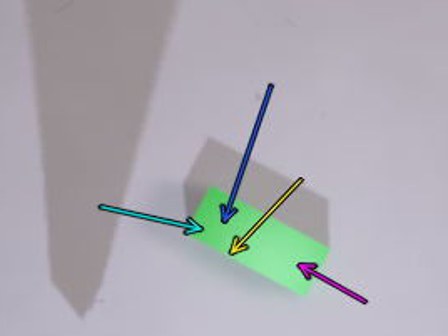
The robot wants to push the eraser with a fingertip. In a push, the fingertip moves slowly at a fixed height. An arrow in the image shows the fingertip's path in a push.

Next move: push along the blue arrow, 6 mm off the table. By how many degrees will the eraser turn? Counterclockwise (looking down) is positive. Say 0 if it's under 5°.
27

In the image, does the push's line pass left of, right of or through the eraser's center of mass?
Left of it

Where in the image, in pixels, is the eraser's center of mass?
(258, 241)

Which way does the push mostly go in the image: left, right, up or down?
down

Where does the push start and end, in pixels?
From (271, 85) to (224, 220)
